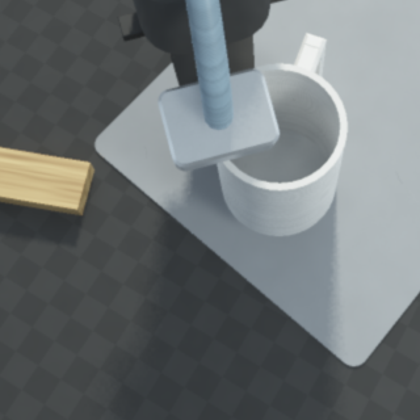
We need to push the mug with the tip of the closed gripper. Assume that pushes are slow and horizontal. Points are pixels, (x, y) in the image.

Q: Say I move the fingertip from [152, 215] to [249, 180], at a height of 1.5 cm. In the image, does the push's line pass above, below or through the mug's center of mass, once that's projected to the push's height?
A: Through it

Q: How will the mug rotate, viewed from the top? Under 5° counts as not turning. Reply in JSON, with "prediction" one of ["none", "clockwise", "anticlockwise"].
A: {"prediction": "none"}
